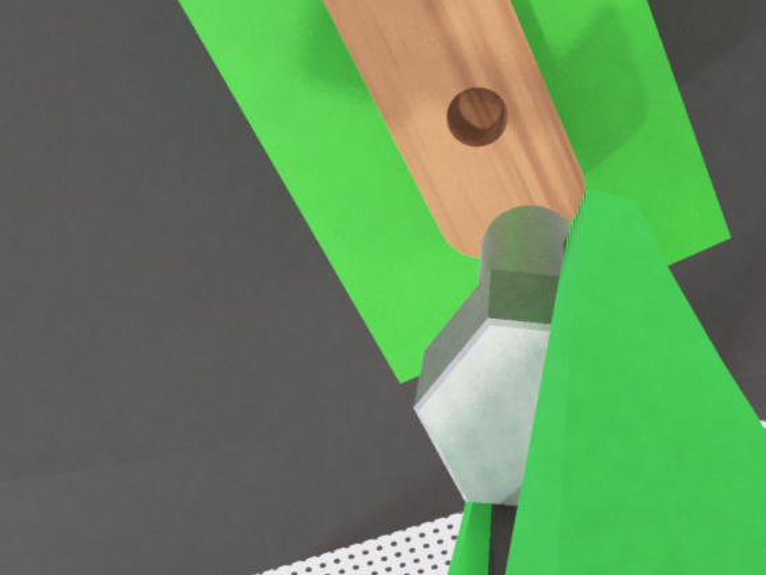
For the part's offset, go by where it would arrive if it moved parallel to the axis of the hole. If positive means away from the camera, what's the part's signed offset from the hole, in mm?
-3 mm
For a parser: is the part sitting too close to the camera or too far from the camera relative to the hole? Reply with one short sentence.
It is too close to the camera.
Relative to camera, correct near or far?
Far
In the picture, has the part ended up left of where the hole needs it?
No
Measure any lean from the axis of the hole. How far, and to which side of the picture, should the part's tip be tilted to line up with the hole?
6° to the left
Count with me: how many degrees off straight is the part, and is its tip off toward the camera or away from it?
3 degrees, away from the camera.
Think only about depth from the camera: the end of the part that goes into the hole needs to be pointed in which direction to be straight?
Toward the camera
